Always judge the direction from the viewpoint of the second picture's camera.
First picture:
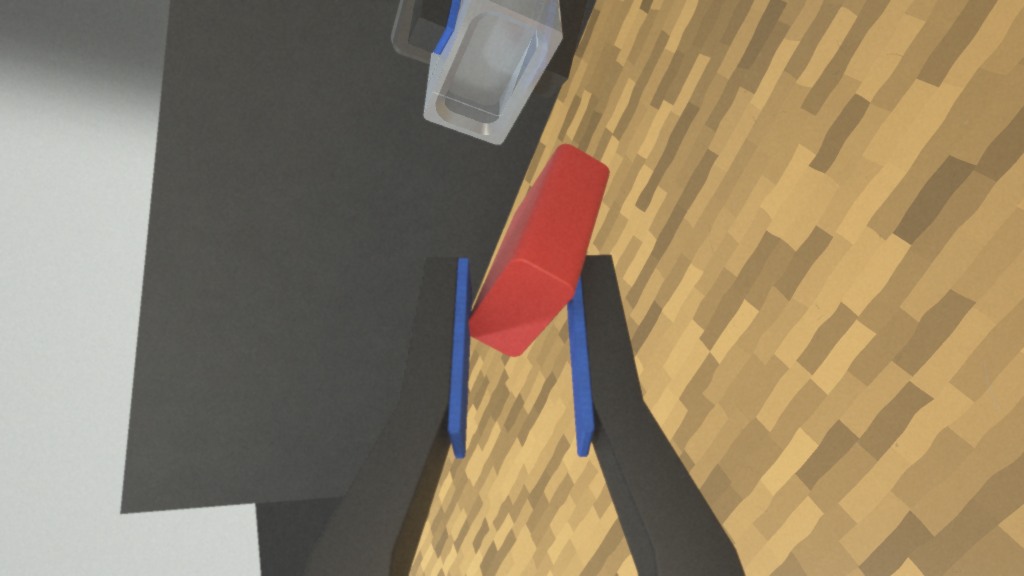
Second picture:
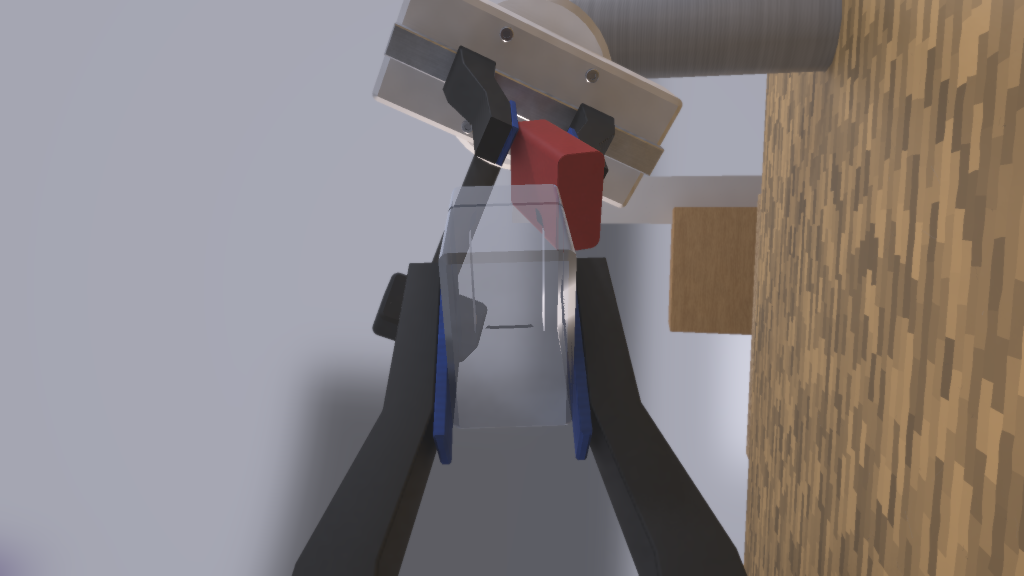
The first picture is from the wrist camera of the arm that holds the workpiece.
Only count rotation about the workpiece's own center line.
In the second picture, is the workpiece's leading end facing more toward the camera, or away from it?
toward
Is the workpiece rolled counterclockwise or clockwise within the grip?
counterclockwise
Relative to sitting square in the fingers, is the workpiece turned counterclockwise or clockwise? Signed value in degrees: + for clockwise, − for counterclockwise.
-26
